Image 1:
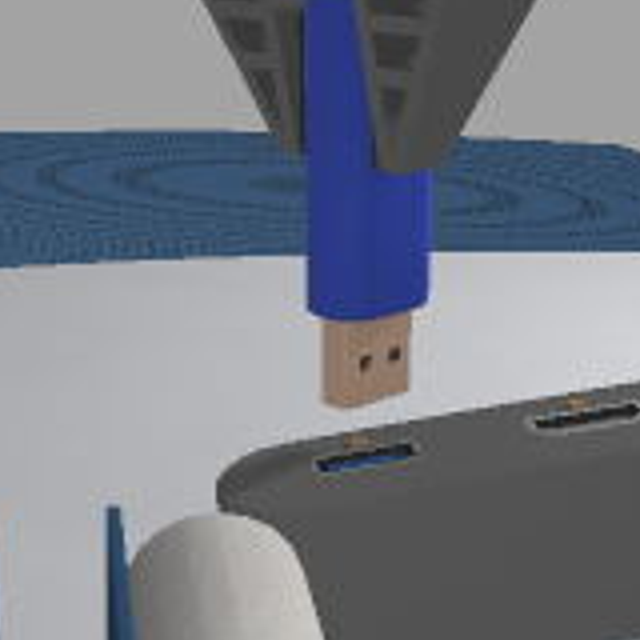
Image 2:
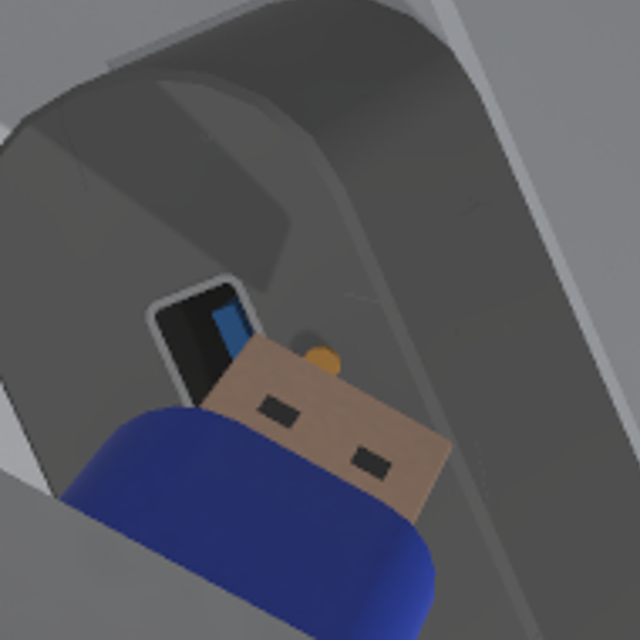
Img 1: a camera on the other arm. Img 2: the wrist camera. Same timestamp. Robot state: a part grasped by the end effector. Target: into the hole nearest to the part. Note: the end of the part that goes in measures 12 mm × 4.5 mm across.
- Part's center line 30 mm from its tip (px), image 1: (369, 164)
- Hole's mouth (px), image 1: (366, 458)
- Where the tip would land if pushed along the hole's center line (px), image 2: (369, 385)
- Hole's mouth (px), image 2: (237, 397)
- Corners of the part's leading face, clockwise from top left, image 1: (320, 403), (384, 383), (410, 391), (346, 412)
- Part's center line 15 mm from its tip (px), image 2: (241, 571)
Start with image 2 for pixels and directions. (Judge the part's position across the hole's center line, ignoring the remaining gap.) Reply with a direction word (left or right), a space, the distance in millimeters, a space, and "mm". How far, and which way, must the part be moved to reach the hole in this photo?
left 7.5 mm
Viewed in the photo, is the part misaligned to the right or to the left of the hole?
Right
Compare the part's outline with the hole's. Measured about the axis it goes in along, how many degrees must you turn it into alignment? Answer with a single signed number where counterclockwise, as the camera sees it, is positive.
-34 degrees
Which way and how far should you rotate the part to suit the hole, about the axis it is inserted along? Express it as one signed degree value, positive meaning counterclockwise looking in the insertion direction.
-34°
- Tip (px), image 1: (365, 397)
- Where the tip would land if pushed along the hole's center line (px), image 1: (370, 434)
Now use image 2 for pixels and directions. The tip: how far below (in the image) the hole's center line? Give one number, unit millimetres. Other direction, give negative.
-0.7
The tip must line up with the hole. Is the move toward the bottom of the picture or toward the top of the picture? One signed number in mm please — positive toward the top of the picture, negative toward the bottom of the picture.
-0.7
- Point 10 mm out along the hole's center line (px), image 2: (158, 464)
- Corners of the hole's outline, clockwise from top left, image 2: (151, 311), (232, 279), (322, 481), (242, 513)
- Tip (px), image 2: (335, 418)
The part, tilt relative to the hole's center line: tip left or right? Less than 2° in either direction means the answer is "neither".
Left
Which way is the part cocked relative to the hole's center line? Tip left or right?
Left
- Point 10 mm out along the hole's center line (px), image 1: (357, 383)
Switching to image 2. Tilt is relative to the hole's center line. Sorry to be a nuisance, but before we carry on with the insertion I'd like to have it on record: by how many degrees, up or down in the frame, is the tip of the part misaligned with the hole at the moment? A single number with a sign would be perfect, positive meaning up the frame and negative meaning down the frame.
+7°
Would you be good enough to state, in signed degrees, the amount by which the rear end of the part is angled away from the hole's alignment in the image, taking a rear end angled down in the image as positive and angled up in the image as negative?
+7°
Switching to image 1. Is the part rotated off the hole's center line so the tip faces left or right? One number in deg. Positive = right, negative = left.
-8
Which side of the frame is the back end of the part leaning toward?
Right
